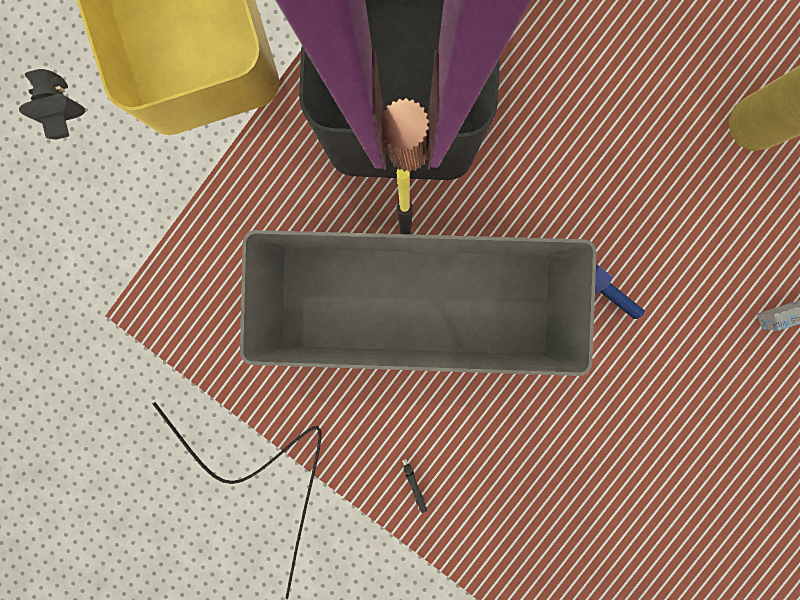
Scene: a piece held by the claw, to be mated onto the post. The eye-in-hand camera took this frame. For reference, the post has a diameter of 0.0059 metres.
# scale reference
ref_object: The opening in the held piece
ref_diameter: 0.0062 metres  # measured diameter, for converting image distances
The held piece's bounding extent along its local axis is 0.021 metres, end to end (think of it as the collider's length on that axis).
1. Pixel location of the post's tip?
[403, 172]
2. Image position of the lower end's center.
[408, 150]
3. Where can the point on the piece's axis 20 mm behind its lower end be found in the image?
[404, 126]
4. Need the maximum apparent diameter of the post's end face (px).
13 px
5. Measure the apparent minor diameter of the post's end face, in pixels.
13 px
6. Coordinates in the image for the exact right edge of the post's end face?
[409, 172]
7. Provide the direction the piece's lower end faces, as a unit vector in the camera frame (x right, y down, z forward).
[0.10, -0.08, 0.99]
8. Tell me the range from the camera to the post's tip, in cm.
15.0 cm
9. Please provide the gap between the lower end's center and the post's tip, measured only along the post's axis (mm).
18 mm
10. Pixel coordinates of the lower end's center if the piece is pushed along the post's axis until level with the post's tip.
[408, 169]
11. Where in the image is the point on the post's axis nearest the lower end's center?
[402, 154]
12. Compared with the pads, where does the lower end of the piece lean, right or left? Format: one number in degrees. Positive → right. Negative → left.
4.8
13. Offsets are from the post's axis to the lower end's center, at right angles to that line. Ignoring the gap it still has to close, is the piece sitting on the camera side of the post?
No
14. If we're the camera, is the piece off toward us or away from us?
away from us
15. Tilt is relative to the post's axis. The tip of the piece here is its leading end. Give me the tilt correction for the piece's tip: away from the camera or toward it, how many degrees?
Toward the camera, 4.1°
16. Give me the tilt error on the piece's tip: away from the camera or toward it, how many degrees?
Away from the camera, 4.1°
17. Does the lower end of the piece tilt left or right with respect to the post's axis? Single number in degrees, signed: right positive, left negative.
4.8
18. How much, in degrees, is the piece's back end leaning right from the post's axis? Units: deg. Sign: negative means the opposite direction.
-4.8
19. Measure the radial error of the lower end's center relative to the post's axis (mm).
3 mm
